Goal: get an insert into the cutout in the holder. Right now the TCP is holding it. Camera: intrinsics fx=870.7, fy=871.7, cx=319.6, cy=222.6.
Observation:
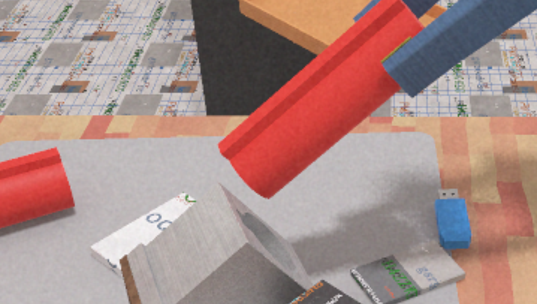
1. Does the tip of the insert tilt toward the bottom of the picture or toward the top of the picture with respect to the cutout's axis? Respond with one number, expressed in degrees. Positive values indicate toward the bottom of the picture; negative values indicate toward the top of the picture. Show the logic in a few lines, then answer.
Tip at (249, 172)
50 mm back along its center line: (322, 109)
If it were straight, that would be at (322, 108)
The difference has a component of 1.7 px toward the bottom of the picture
At about 2.0 px/mm, that's 1.7 / 2.0 = 0.8 mm
Its back end leans asin(0.8 / 50) = 1° that way, so its tip points toward the top of the picture
So: -1
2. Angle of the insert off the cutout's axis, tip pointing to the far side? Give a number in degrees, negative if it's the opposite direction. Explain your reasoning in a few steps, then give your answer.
If it were straight, the insert would be seen about 81° from end-on
It's seen about 74° from end-on
Its back end leans 81 - 74 = 7° to the near side, so its tip points to the far side
So: +7
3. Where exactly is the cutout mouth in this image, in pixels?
(271, 242)
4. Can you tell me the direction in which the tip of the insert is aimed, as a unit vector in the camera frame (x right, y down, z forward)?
[-0.75, 0.61, 0.26]
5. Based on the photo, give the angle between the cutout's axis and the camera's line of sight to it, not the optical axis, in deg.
79 degrees
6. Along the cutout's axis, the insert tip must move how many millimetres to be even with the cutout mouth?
10.3 mm
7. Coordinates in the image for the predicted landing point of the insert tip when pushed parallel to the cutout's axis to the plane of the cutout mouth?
(234, 185)
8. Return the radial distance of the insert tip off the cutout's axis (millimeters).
42.3 mm
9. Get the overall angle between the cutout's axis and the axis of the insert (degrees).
7 degrees
